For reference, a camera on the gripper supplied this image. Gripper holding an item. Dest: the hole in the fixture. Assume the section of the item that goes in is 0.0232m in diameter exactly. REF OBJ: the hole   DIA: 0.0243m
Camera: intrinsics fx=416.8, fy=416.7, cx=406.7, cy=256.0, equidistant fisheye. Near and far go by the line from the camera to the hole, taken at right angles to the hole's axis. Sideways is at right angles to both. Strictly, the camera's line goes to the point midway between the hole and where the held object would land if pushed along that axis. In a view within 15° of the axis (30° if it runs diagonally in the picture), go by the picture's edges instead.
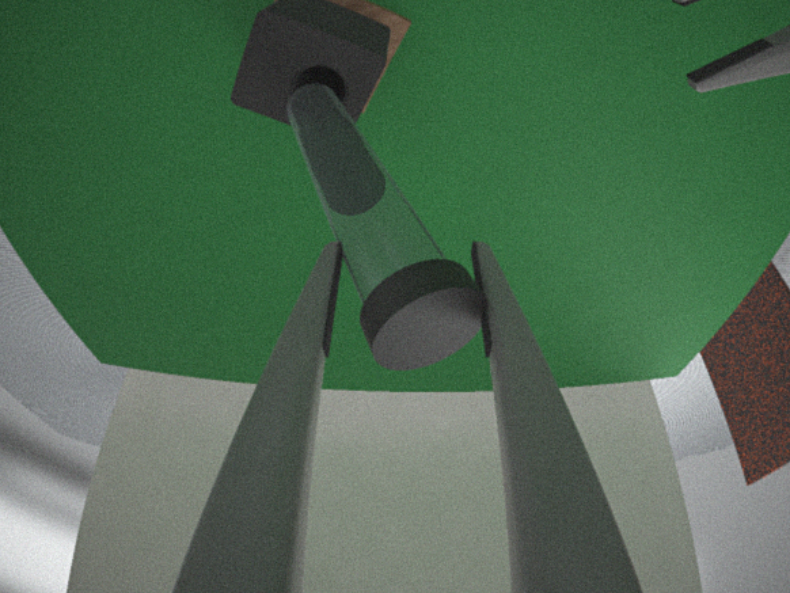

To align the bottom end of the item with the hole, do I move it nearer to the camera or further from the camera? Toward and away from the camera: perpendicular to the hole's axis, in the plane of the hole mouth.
nearer

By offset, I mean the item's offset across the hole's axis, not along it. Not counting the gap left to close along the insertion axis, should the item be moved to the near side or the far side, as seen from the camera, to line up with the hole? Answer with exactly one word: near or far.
near

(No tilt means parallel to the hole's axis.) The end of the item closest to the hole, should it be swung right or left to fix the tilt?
It should be swung right.

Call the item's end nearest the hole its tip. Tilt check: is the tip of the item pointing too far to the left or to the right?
left

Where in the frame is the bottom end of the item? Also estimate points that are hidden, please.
[312, 106]

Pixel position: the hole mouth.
[319, 91]

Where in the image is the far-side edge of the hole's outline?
[309, 112]

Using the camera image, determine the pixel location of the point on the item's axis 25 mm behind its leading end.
[324, 129]

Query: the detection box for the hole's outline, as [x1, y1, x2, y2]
[293, 67, 345, 114]

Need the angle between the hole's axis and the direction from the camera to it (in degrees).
24

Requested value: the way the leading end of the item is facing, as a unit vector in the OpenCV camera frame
[-0.37, -0.65, 0.66]

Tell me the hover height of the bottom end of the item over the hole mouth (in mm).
10
